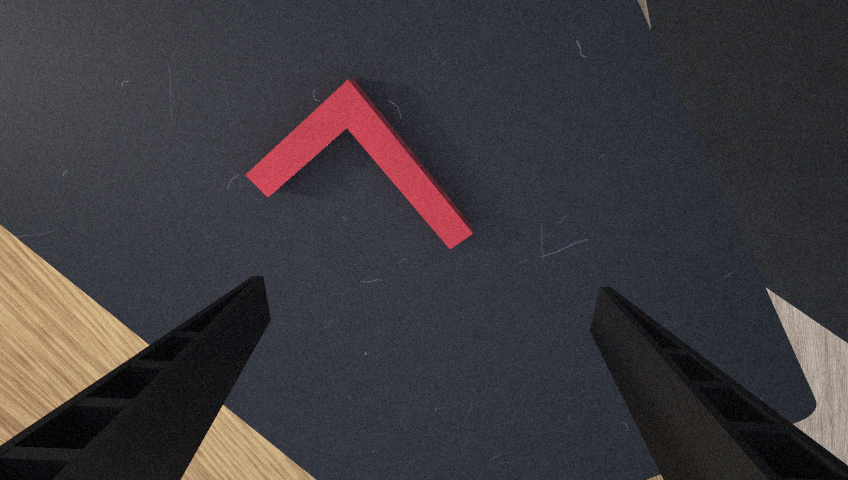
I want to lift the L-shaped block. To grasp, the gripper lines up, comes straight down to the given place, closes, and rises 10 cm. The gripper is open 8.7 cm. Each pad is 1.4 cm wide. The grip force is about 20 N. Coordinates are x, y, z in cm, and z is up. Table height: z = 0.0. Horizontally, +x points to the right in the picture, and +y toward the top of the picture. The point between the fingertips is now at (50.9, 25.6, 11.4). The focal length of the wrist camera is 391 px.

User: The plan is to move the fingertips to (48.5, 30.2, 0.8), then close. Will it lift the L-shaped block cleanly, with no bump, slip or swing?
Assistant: No.

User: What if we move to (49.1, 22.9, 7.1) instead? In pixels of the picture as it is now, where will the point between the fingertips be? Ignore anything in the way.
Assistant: (386, 300)

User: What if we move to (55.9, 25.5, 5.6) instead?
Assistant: (557, 226)

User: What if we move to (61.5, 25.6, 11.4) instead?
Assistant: (842, 310)
